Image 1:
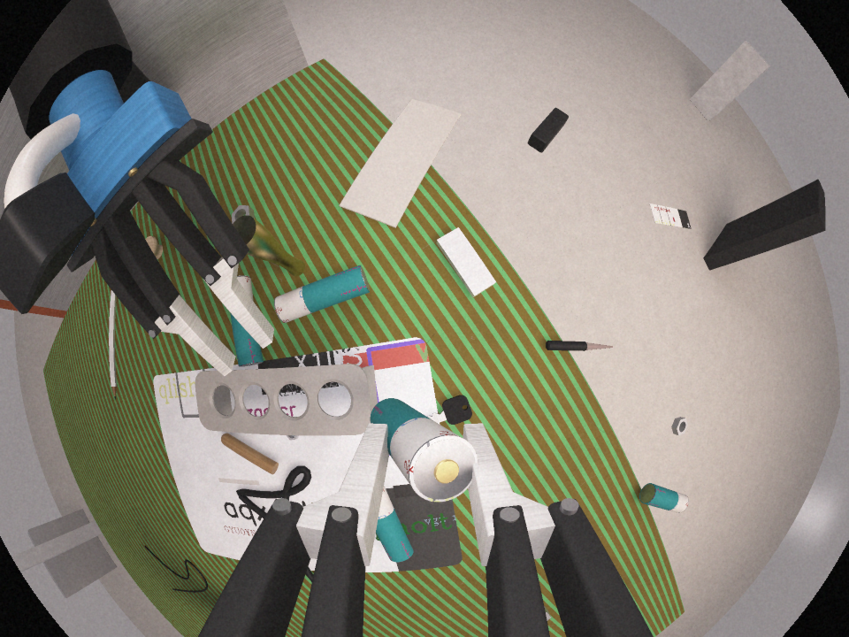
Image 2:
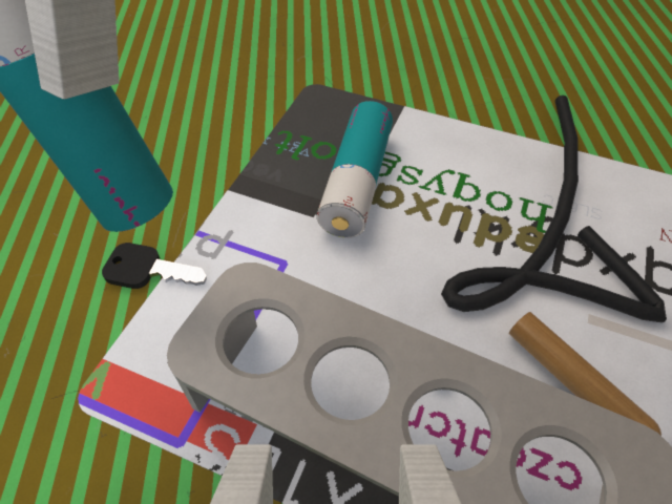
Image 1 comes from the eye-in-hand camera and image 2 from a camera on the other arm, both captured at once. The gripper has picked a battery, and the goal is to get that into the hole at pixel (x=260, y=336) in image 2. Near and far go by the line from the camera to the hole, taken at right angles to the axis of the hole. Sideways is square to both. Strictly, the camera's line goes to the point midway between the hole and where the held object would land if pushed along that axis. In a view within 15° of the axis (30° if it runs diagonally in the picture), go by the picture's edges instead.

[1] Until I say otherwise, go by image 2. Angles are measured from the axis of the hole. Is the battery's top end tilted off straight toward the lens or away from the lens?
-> Away from the lens, 16 degrees.
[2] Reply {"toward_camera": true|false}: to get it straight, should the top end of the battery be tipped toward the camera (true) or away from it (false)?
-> {"toward_camera": true}
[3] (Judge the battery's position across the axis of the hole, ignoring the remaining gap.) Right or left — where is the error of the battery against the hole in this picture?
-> Left
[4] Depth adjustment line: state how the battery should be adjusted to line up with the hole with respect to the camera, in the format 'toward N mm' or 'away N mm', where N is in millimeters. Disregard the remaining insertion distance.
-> toward 34 mm
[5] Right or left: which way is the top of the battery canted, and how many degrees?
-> Left, 11 degrees
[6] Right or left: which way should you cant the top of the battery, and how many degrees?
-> Right, 11 degrees
